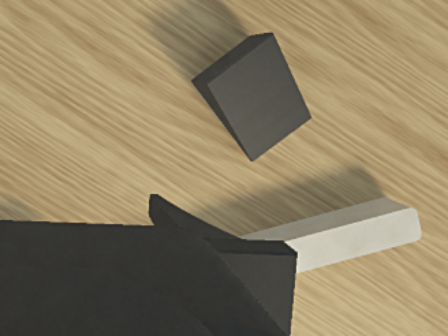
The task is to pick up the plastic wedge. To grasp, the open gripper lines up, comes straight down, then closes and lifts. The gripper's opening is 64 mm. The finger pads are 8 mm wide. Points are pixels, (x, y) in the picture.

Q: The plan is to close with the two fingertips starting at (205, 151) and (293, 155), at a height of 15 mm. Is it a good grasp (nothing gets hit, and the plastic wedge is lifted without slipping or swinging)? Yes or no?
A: No
